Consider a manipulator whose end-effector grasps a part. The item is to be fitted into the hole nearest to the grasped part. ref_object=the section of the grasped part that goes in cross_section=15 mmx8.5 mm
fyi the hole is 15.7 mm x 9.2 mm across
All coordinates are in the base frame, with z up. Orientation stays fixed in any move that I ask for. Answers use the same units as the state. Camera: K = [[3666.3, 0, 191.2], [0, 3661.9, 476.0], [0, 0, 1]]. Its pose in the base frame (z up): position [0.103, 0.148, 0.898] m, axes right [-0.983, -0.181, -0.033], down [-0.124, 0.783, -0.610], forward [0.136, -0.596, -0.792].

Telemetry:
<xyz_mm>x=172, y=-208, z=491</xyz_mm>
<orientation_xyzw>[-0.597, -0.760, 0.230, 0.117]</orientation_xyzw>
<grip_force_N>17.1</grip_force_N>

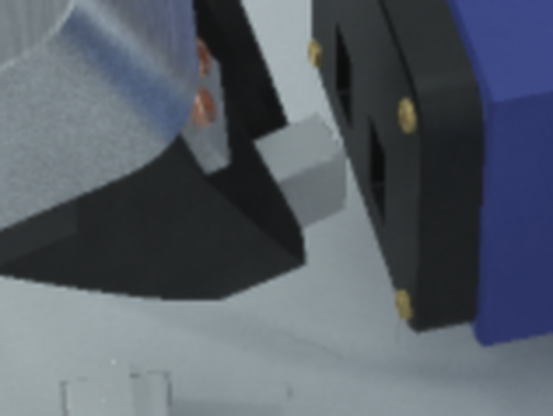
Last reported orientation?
[-0.597, -0.760, 0.230, 0.117]
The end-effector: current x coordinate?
172
